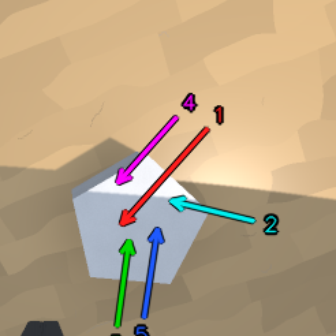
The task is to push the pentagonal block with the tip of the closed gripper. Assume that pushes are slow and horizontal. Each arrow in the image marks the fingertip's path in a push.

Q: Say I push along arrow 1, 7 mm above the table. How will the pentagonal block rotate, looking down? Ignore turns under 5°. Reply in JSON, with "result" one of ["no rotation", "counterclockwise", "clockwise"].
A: {"result": "no rotation"}
